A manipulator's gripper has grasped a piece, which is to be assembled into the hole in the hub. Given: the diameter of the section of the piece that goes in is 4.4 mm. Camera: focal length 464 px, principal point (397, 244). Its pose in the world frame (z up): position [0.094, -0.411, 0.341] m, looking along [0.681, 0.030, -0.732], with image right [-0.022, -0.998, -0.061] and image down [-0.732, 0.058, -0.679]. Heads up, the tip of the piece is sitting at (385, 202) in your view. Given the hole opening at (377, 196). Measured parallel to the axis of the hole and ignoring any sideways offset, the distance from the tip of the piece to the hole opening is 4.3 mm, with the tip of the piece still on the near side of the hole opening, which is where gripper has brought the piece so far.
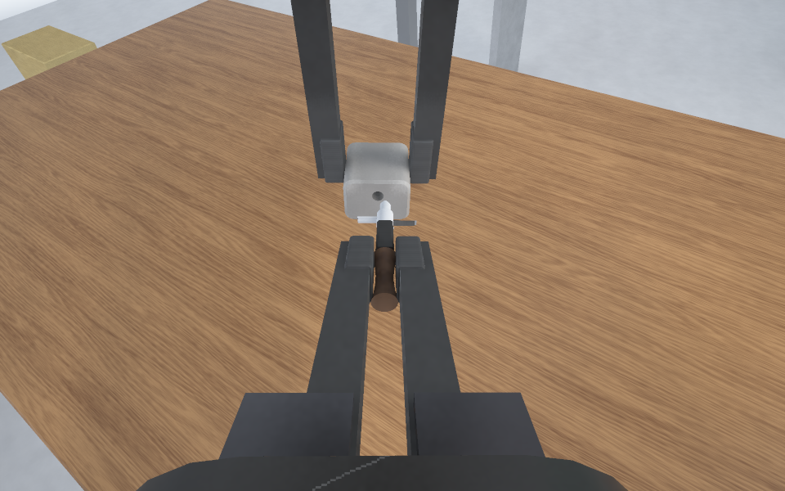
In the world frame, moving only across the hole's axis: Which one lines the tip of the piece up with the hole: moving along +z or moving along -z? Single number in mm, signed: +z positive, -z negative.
+0.2

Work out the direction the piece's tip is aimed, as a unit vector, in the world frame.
[0.99, 0.00, -0.13]

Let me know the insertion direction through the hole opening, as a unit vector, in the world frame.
[1.00, 0.00, -0.05]

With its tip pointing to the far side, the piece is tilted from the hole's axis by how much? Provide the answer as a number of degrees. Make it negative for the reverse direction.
+5

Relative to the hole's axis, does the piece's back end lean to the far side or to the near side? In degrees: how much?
Near side, 5°

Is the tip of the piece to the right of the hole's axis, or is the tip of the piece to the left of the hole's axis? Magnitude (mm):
Right, 3.1 mm

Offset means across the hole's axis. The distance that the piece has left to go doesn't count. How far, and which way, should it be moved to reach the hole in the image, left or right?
3.1 mm left

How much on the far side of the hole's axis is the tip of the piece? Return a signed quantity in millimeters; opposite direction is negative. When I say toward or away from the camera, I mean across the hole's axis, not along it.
-0.1

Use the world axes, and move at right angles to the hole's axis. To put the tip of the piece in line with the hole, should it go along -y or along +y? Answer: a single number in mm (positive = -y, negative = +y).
-3.1
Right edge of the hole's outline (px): (383, 196)
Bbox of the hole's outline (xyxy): [372, 191, 383, 200]
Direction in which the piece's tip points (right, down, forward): [-0.02, -0.63, 0.77]
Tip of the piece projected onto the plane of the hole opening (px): (385, 196)
